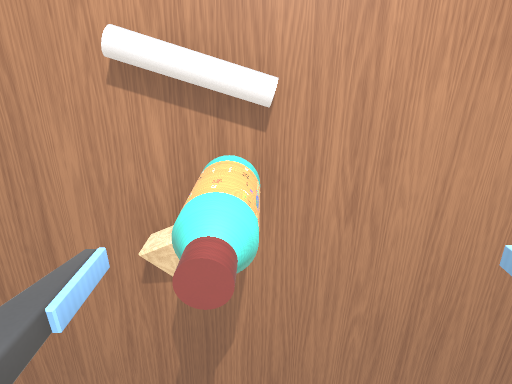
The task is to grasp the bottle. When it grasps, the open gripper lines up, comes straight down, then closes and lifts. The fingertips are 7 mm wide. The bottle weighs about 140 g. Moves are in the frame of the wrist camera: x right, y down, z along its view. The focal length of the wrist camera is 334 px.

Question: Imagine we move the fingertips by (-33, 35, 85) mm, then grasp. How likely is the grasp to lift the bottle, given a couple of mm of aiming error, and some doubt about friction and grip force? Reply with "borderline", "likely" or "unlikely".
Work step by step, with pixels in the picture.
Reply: Open fingertips: (117, 292) and (321, 291)
Their height above the table: 106 mm
Way in: clear.
Between the pads: nothing. They close 4 mm to the side of it.
Answer: unlikely

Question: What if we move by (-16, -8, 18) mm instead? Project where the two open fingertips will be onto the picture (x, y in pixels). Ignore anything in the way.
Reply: (84, 222) and (412, 219)

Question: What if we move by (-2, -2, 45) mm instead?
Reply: (151, 231) and (415, 228)

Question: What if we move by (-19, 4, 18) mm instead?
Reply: (74, 259) and (401, 257)
